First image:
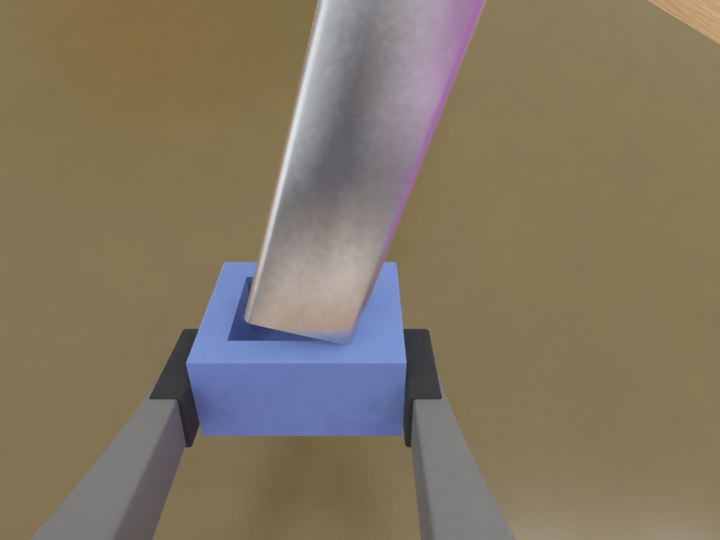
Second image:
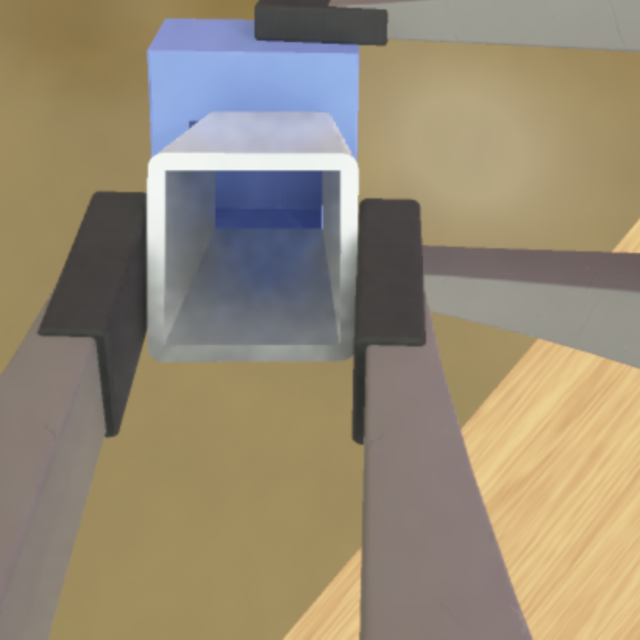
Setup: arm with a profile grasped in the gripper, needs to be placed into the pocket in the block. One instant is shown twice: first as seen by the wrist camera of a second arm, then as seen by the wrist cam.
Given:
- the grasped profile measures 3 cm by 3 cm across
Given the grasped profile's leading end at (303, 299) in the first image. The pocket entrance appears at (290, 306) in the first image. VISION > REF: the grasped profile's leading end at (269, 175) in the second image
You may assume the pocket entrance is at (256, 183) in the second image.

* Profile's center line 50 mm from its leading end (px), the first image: (351, 142)
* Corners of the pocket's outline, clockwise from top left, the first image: (246, 276), (344, 276), (342, 340), (227, 340)
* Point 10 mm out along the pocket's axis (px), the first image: (288, 278)
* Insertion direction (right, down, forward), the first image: [0.00, 0.84, 0.55]
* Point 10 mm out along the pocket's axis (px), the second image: (253, 200)
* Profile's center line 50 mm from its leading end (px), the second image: (263, 203)
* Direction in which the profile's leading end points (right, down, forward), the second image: [-0.06, -0.03, 1.00]
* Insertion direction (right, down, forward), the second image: [-0.01, -0.31, 0.95]
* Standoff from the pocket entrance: 5.0 mm
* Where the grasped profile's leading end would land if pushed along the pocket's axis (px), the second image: (270, 167)
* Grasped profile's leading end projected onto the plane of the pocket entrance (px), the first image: (304, 313)

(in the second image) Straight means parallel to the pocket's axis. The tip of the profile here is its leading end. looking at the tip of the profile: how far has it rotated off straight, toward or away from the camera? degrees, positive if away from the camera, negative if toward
+16.8°

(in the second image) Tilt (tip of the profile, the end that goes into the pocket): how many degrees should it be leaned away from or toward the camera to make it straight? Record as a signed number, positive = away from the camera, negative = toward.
-16.8°

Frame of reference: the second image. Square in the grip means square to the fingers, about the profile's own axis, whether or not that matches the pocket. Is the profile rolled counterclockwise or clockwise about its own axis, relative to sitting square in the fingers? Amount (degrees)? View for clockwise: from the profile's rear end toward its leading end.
Counterclockwise, 0.9°

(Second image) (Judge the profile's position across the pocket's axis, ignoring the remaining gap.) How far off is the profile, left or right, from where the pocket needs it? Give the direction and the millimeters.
2.6 mm right

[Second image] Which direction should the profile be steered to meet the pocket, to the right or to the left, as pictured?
It should be steered to the left.

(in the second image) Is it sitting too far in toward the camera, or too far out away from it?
Too far in toward the camera

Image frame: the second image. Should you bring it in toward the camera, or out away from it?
Out away from it
